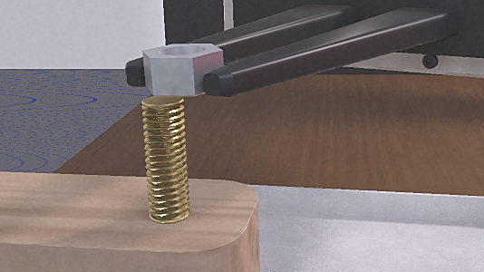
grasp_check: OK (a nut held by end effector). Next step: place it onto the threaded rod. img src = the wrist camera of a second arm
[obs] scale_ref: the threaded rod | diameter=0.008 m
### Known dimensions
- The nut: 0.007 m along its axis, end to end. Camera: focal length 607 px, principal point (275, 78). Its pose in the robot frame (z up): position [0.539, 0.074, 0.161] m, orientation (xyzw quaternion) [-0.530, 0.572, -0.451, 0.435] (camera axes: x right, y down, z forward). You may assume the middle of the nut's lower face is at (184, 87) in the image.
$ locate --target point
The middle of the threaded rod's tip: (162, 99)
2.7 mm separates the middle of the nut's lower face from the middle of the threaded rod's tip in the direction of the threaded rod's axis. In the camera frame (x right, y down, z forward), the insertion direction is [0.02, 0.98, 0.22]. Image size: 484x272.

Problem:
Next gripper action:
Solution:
Shift the nut 4.1 mm left and 2.7 mm away from the camera. Then slide it straight on.
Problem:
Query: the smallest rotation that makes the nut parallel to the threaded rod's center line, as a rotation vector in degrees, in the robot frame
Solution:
[1, 1, 0]
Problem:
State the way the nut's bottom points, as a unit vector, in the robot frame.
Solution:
[0.02, -0.02, -1.00]
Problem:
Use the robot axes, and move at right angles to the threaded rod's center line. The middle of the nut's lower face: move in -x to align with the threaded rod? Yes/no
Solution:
no
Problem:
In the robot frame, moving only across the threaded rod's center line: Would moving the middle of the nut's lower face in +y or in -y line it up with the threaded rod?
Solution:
+y
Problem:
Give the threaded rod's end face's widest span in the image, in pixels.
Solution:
42
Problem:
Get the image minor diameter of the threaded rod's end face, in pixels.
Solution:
10
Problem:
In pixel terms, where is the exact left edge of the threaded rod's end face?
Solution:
(141, 101)
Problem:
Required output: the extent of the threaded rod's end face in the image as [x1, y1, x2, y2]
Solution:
[141, 94, 183, 105]
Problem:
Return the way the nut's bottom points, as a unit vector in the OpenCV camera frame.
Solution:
[0.04, 0.97, 0.24]
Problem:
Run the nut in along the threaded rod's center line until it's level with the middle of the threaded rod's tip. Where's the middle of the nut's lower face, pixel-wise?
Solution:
(185, 101)
